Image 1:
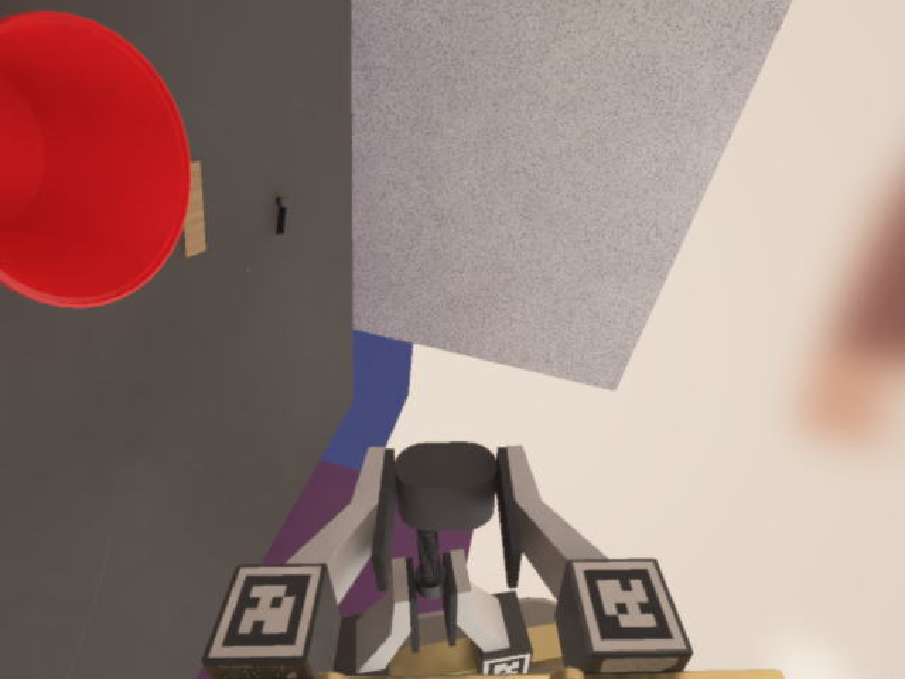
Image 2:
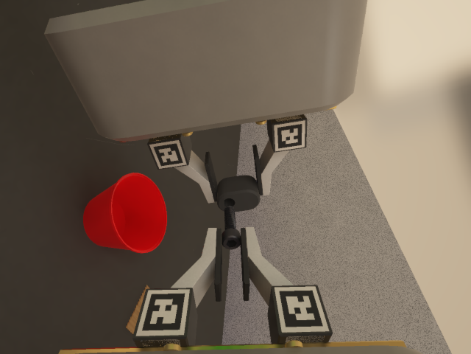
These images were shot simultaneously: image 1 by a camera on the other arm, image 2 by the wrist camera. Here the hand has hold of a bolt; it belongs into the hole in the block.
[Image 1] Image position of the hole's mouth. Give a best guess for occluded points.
(425, 511)

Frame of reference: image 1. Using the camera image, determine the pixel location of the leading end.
(426, 525)

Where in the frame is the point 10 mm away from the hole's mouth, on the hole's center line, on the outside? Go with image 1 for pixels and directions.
(426, 536)

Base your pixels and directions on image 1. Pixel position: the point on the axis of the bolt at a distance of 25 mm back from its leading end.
(431, 584)

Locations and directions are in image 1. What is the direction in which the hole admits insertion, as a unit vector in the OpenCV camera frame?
[-0.01, -0.87, -0.50]

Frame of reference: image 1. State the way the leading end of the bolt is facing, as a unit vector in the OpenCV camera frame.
[-0.04, -0.89, -0.46]

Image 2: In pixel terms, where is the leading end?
(229, 209)

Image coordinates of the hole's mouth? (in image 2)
(229, 202)

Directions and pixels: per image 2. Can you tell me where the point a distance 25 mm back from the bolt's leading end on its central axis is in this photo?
(231, 243)

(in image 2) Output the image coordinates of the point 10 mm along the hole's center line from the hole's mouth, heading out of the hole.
(229, 214)

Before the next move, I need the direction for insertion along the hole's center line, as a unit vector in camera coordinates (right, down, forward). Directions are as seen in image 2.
[-0.03, -0.55, 0.83]

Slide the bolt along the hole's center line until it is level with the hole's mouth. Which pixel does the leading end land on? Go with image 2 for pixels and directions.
(229, 203)

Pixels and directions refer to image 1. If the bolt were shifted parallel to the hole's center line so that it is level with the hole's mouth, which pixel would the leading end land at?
(425, 510)

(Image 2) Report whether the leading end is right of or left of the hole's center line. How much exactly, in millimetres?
0.0 mm

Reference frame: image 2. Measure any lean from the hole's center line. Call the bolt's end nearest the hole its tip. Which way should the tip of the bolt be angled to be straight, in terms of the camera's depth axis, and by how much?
Toward the camera, 2°

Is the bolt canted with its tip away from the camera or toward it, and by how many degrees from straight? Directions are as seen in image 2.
Tip away from the camera, 2°

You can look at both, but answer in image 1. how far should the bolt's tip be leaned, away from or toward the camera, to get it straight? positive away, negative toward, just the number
-2°

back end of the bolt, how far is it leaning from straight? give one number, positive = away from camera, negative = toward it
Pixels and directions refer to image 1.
-2°
